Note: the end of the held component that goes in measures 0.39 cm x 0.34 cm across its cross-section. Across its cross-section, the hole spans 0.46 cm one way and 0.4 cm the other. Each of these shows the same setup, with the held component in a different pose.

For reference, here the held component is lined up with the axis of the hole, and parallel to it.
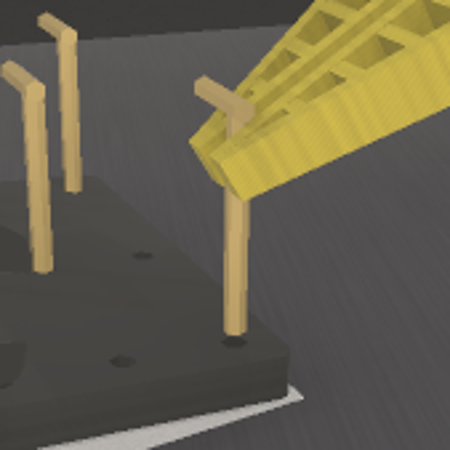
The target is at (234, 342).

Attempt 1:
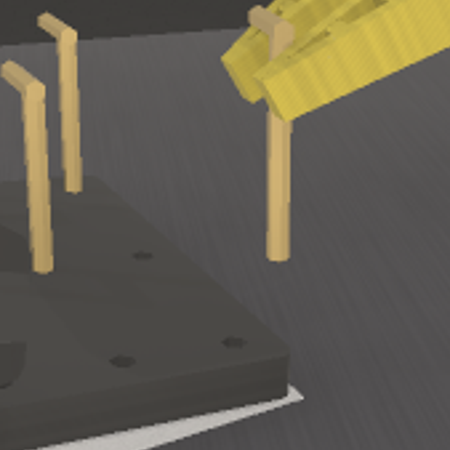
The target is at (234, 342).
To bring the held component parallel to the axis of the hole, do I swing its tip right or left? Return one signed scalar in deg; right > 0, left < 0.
-1

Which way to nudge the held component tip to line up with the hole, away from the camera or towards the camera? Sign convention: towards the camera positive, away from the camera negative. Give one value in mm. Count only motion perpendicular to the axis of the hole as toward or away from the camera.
8

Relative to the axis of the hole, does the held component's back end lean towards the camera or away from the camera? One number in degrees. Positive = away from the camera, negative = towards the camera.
2
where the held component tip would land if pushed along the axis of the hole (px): (275, 325)

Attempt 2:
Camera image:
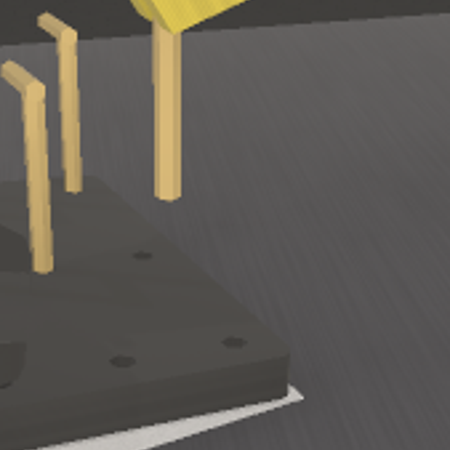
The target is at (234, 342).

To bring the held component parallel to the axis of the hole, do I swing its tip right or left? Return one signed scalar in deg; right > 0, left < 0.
0

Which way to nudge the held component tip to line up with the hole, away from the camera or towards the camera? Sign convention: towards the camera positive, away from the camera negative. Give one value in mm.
-12

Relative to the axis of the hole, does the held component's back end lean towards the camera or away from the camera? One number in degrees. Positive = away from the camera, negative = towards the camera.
-1
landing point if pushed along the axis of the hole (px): (168, 373)
